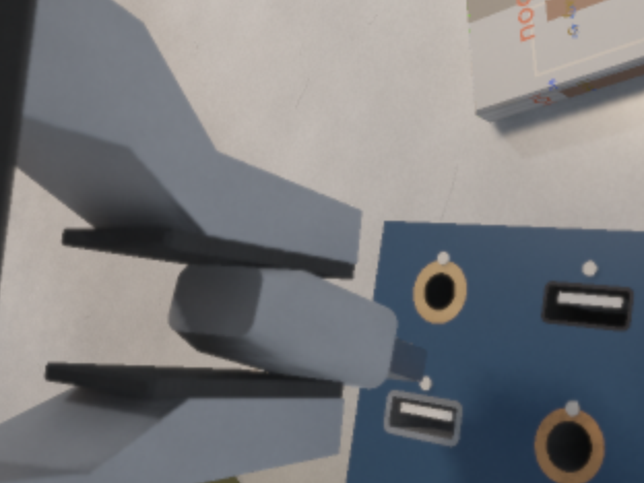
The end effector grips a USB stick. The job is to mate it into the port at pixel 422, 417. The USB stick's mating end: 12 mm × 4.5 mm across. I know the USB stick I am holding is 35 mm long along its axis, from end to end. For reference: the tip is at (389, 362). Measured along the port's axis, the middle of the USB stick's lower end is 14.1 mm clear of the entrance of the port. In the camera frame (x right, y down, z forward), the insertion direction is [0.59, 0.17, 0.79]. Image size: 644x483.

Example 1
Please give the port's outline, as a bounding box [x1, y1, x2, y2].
[388, 396, 457, 440]
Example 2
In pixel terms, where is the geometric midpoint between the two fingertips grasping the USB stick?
(297, 326)
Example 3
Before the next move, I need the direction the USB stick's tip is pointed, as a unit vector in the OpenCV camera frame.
[0.53, 0.29, 0.79]
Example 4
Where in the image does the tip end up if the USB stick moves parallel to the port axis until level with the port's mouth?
(446, 369)
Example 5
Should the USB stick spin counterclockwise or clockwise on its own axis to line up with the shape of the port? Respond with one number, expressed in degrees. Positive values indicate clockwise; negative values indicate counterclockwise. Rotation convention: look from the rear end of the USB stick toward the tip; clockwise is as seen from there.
2
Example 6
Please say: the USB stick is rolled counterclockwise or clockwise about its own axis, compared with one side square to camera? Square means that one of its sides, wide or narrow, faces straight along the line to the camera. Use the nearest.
Counterclockwise
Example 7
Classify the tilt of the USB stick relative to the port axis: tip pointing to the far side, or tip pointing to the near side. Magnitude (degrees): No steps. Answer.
3 degrees to the far side
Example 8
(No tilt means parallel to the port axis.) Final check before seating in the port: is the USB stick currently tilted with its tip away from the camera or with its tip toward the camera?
It is tilted with its tip 3° away from the camera.
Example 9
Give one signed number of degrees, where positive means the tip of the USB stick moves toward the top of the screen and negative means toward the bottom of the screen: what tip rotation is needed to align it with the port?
7
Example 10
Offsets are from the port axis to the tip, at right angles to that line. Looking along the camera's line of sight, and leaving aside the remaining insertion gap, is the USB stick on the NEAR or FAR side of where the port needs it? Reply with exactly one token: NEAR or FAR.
NEAR
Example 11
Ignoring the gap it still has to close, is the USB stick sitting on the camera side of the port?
Yes
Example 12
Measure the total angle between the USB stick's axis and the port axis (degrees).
8
